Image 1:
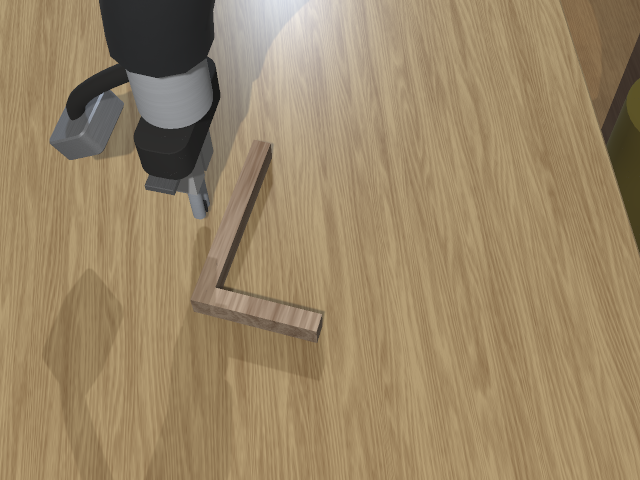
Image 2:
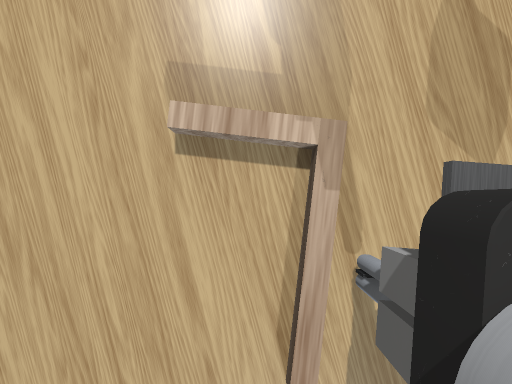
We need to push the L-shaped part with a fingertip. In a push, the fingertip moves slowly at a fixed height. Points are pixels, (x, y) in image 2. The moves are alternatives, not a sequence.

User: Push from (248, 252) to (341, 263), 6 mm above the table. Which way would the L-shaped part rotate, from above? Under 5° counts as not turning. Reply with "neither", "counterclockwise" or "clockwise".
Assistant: counterclockwise

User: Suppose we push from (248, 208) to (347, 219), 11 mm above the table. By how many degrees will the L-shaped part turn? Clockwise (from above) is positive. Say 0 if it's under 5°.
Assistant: 0

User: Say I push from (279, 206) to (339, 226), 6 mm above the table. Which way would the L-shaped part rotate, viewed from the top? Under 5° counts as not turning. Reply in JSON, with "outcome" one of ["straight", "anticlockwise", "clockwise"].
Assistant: {"outcome": "straight"}

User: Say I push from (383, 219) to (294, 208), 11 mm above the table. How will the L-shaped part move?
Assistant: It slides along with almost no turn.

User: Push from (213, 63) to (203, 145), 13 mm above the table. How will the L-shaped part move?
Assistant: It slides, and turns counterclockwise by about 15° (seen from above).

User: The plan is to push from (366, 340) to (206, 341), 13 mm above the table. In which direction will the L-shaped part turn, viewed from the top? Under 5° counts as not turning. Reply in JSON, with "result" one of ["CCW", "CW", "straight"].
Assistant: {"result": "CW"}

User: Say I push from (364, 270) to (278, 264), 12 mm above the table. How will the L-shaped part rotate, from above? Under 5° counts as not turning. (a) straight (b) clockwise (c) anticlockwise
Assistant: b

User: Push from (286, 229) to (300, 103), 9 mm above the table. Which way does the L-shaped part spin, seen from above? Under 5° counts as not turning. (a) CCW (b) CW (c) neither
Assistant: c

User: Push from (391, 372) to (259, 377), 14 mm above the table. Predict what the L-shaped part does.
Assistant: It slides, and turns clockwise by about 15° (seen from above).

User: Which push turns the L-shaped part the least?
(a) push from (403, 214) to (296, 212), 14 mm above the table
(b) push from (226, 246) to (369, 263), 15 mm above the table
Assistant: (a)
